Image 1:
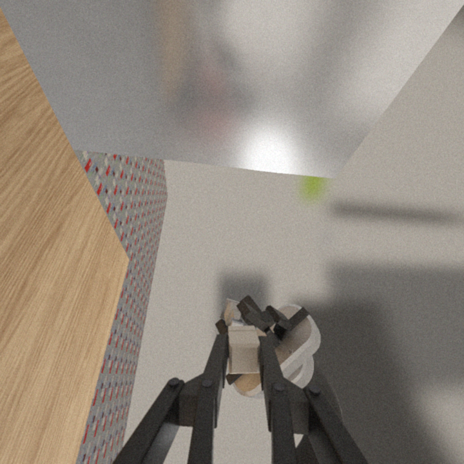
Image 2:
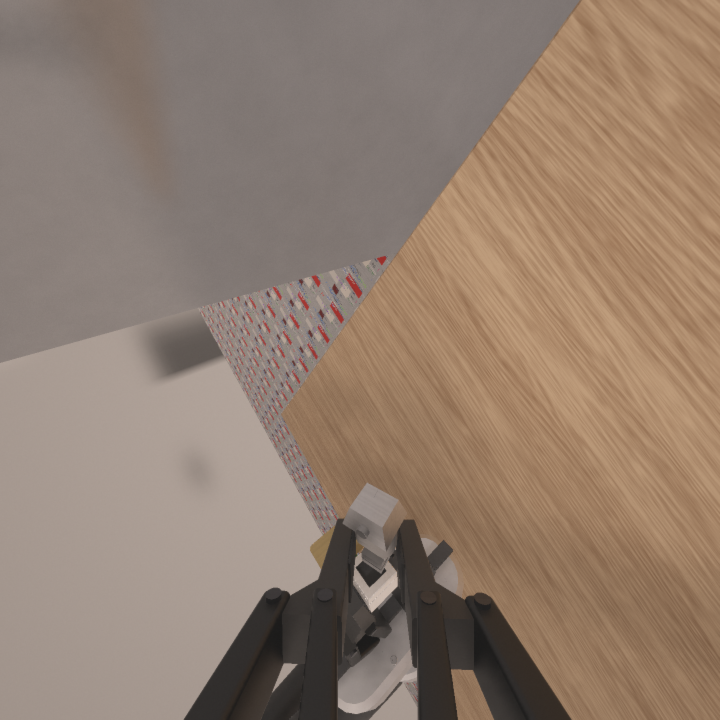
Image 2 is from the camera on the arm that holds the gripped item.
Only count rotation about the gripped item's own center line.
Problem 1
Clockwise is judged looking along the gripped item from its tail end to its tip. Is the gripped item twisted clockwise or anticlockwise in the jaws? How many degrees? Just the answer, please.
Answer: Clockwise, 31.6°
